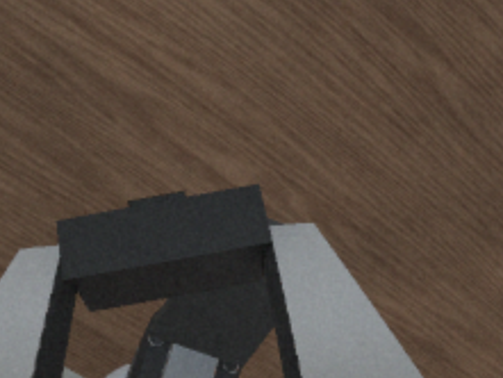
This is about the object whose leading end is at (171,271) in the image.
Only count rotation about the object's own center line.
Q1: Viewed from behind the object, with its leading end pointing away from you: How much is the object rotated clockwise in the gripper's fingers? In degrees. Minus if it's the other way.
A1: -6
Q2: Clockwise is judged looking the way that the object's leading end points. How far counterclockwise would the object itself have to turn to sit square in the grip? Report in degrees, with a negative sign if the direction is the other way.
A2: -6
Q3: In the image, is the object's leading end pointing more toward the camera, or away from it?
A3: away
